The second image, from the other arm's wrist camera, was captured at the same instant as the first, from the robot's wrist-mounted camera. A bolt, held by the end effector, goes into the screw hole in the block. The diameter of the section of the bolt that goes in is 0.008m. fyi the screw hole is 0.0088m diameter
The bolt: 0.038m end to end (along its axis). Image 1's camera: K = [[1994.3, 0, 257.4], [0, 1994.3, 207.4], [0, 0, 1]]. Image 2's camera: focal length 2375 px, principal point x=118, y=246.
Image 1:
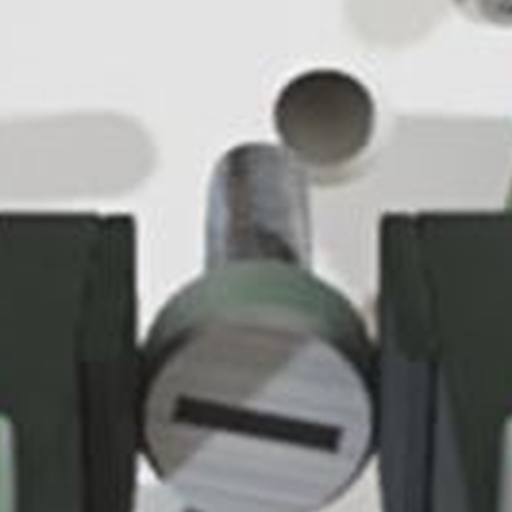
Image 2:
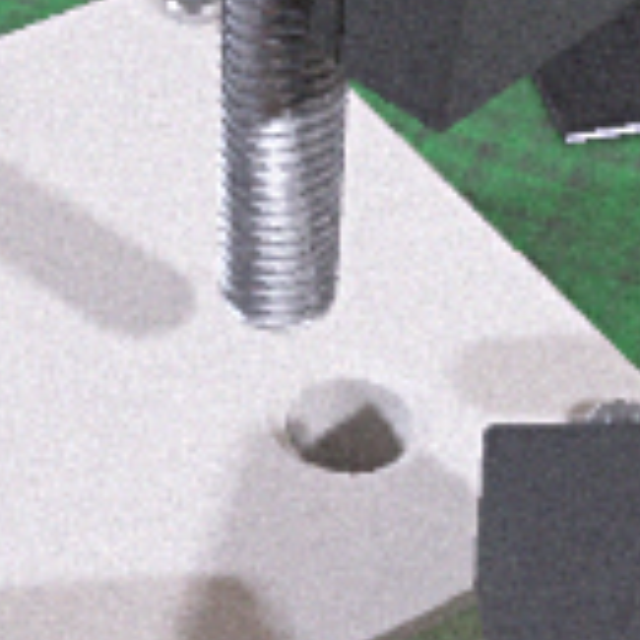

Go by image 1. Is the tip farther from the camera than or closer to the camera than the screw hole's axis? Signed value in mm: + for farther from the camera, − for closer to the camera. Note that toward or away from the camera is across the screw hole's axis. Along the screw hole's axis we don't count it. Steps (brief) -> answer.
Image 1: tip at x=257, y=184, screw hole at x=324, y=123
Image 2: tip at x=277, y=292, screw hole at x=350, y=411
Let g be the gap along the axis, d the offset away from image 1's camera, and s the offset to the right in image 1
s ≈ -5.5 mm
In image 1 it looks 4.3 mm out along the axis: 0.36 g + 0.93 d + 0.04 s = 4.3
In image 2 it looks 7.5 mm out along the axis: 0.67 g - 0.59 d - 0.45 s = 7.5
Solving: g = 8.8 mm, d = 1.5 mm
So: 1.5
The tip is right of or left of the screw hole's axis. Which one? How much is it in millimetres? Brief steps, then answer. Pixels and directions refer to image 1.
Tip at x=257, y=184, screw hole at x=324, y=123
Gap along the axis ≈ 8.7 mm
Pushed straight in, it lands at x=257, y=143
Its miss has a component of 67.3 px left
Scale that way ≈ 12.22 px/mm
Offset = 67.3 / 12.22 = 5.5 mm
So: left, 5.5 mm
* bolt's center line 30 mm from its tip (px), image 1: x=257, y=363
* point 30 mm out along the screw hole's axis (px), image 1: x=337, y=280
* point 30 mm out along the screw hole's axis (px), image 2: x=373, y=68
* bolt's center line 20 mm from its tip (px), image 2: x=285, y=56
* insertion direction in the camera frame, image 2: [0.02, 0.72, 0.69]
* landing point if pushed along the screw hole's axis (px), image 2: x=274, y=382
